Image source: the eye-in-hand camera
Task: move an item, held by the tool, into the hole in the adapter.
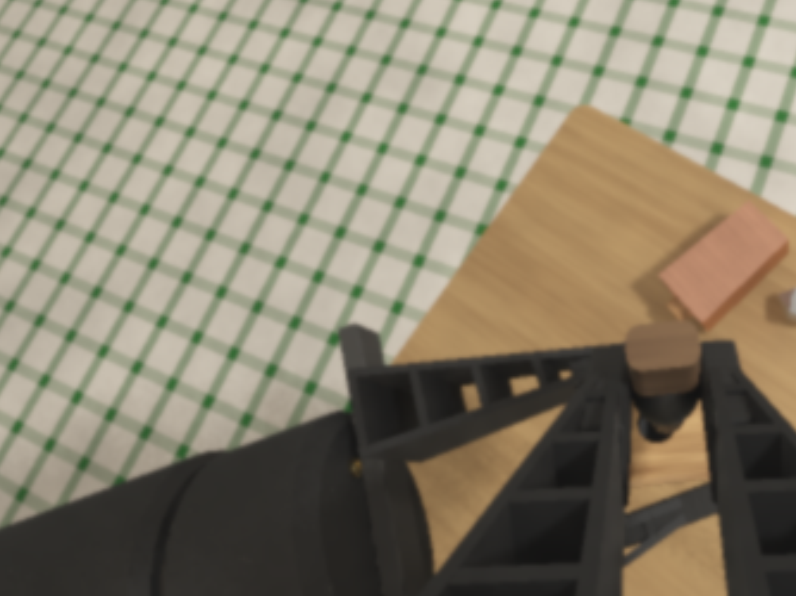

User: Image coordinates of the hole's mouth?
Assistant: [656, 422]
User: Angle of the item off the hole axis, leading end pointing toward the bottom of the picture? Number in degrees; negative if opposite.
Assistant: 7
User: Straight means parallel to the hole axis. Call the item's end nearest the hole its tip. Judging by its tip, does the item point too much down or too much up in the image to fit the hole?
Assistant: down
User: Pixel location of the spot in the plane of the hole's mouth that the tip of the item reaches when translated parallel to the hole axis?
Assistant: [667, 419]
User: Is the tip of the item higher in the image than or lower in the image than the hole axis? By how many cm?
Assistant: 0.07 cm higher
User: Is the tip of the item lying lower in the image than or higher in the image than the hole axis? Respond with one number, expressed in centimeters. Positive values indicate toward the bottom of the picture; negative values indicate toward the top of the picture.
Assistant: -0.07
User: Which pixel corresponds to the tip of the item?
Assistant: [667, 414]
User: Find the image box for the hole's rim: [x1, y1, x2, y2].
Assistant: [636, 402, 676, 443]
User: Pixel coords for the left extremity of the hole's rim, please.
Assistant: [636, 422]
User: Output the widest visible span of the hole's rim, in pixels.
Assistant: 42
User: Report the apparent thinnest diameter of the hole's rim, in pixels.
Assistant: 39
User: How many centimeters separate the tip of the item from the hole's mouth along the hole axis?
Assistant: Unclear from nearly end-on: probably 0.90 to 2.80 cm. A side view would settle it.
